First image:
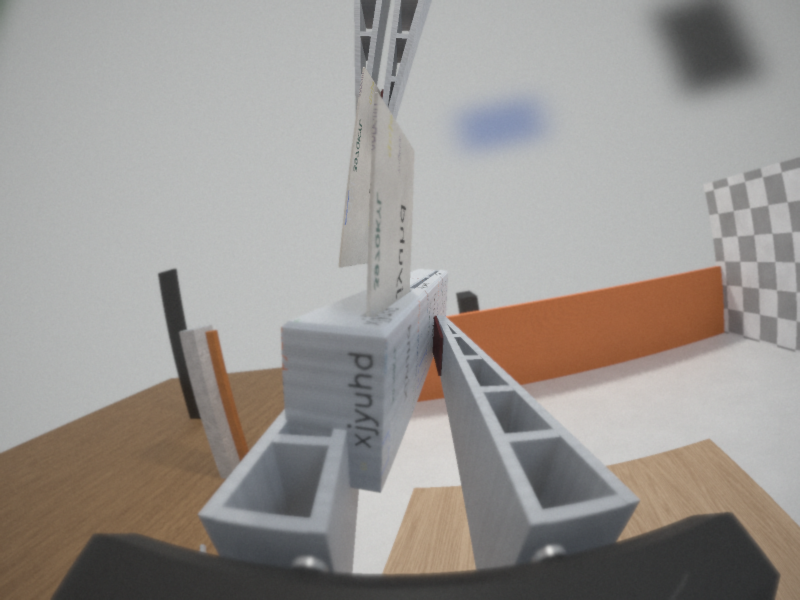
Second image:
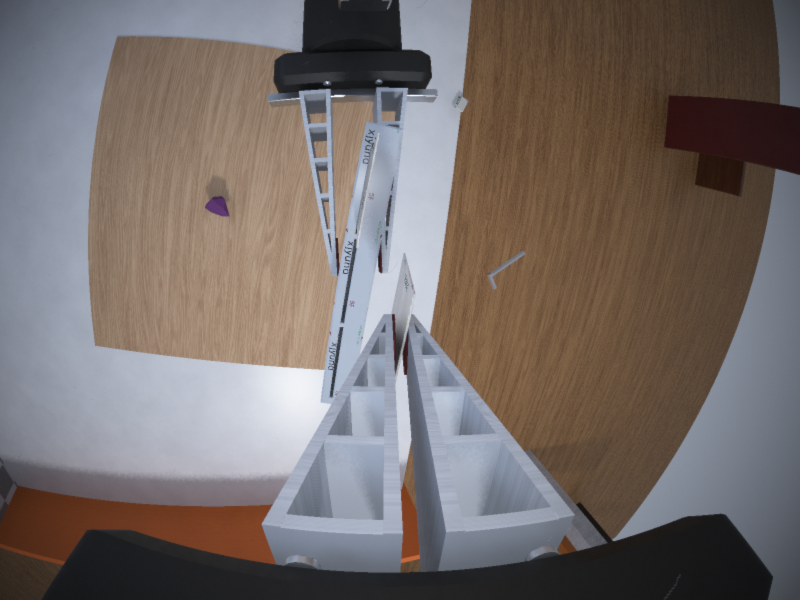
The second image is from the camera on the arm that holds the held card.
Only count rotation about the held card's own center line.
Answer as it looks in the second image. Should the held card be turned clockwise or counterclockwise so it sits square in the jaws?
Counterclockwise
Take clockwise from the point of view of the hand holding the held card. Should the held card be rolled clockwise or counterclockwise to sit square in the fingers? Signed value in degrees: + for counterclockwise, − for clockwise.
10
